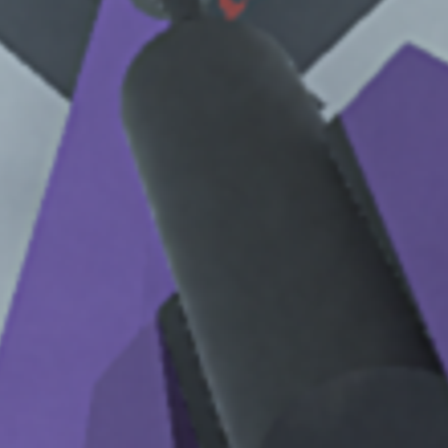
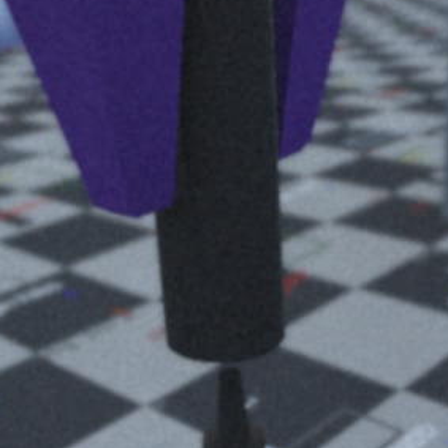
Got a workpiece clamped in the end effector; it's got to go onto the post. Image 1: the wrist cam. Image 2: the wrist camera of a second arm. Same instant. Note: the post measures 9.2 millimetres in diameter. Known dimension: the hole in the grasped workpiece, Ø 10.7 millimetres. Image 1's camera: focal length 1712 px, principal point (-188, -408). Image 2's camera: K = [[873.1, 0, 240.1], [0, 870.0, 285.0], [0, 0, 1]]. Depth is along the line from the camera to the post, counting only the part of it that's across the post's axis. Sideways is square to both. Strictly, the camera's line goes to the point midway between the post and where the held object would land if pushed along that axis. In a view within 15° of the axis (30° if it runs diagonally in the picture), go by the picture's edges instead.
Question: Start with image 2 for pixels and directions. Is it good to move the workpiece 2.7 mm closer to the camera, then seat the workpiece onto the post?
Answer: No. That move goes the wrong way. Tilt the workpiece's back end 3 deg closer to the camera, pivoting on its leading end. Shift the workpiece 2.7 mm farther from the camera. Then slide it straight on.
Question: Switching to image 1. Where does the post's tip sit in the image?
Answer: (195, 31)
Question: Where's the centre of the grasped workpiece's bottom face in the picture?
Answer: (209, 99)
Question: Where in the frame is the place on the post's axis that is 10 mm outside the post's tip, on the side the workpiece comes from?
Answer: (223, 92)
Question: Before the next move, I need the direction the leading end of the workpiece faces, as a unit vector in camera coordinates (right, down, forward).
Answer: [0.02, -0.18, 0.98]
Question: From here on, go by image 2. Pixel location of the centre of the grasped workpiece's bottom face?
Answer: (226, 338)
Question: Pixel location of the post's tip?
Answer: (229, 372)
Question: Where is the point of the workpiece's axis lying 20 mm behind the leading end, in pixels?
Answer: (215, 175)
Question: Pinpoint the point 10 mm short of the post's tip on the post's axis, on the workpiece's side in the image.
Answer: (226, 300)
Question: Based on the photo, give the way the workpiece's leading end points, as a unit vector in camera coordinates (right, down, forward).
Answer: [0.06, 0.93, 0.35]
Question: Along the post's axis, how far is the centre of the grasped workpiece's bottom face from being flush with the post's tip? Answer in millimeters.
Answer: 6.2 mm
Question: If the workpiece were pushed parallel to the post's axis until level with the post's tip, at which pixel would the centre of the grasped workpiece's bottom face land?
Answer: (228, 383)
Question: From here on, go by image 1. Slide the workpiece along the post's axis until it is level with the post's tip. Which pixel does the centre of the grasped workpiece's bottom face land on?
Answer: (192, 61)
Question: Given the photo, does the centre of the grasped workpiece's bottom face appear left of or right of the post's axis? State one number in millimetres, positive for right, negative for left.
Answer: -1.3
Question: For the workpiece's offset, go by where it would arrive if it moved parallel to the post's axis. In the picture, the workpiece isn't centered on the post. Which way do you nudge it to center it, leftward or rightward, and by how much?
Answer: Rightward, 1.3 mm
